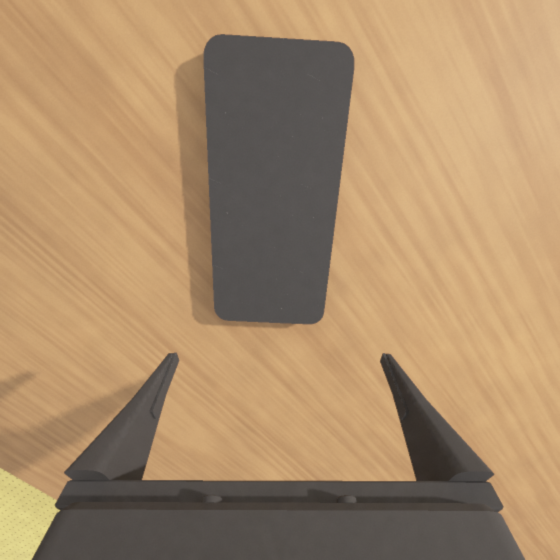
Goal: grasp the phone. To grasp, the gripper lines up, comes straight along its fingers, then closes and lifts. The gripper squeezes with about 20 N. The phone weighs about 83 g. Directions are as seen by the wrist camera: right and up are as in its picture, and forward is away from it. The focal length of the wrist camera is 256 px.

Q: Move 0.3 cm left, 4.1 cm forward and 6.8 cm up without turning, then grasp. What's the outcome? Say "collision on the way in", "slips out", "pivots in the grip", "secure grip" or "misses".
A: secure grip

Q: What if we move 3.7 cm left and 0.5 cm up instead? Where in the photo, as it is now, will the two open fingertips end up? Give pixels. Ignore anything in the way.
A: (96, 344) and (298, 344)

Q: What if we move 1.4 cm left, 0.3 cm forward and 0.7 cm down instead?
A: (151, 369) and (348, 369)
